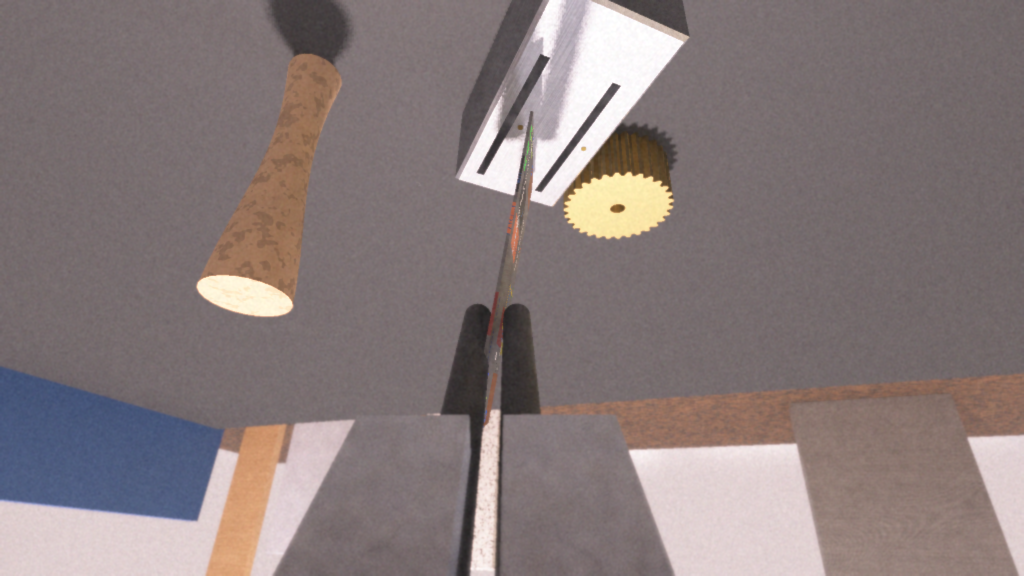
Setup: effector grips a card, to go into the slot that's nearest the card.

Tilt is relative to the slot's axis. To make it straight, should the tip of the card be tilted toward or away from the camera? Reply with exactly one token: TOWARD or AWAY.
AWAY

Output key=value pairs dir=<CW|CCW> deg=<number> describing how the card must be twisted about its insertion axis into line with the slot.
dir=CW deg=23

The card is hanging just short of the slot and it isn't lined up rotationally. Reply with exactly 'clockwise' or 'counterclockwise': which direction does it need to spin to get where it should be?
clockwise

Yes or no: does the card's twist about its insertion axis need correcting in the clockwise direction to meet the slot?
Yes

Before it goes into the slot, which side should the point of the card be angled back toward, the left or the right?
It should be angled back toward the left.

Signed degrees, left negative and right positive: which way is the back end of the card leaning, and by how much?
-8°

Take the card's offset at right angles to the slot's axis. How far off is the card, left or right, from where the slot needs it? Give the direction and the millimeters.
8 mm right

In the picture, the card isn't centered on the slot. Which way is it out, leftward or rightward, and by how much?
Rightward, 8 mm
